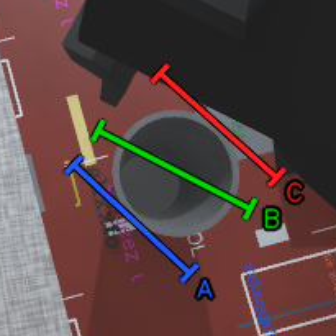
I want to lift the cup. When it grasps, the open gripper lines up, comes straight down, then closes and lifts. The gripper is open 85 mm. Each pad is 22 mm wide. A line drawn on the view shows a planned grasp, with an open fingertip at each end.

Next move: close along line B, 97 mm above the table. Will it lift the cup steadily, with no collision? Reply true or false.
false
